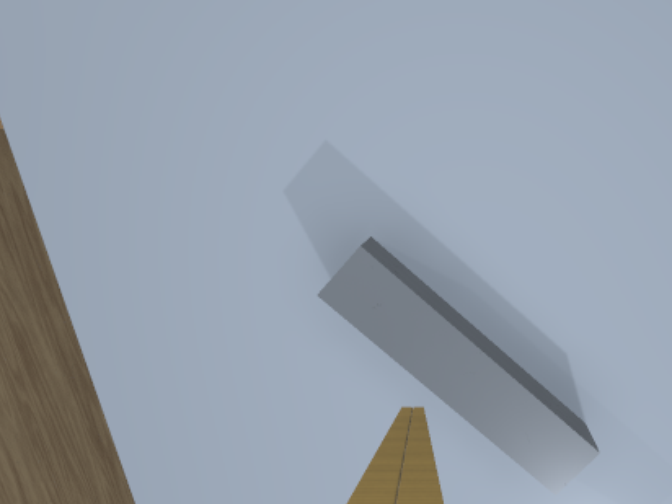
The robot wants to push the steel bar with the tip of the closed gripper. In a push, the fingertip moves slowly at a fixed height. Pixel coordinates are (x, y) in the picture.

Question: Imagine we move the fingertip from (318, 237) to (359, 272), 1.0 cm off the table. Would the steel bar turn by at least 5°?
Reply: No.
